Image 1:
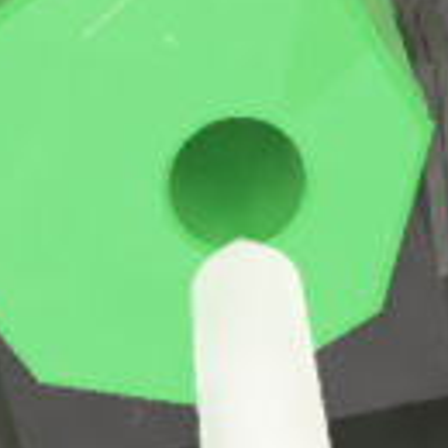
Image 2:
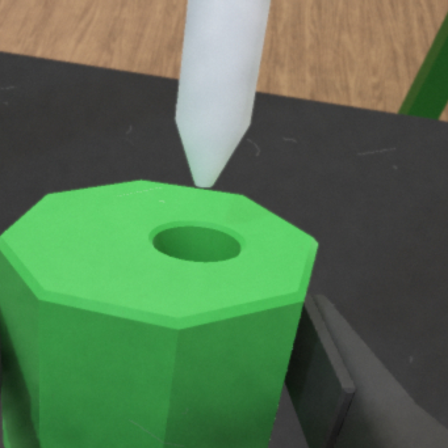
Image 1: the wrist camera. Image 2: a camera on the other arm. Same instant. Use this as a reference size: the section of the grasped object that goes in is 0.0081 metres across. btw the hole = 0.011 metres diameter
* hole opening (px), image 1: x=237, y=187
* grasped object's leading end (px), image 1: x=240, y=251
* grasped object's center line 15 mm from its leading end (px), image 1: x=252, y=345
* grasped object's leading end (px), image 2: x=203, y=184
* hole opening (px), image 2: x=197, y=240
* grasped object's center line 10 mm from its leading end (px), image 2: x=215, y=95
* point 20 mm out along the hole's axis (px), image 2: x=219, y=71
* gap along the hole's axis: 0.79 cm
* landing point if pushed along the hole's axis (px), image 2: x=195, y=245
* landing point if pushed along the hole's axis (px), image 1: x=235, y=208

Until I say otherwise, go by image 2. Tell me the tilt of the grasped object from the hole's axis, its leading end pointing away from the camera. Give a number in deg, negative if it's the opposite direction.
0

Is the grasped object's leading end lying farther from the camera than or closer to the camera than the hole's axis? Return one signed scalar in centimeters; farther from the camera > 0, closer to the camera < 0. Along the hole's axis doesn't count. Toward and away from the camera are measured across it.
-0.17
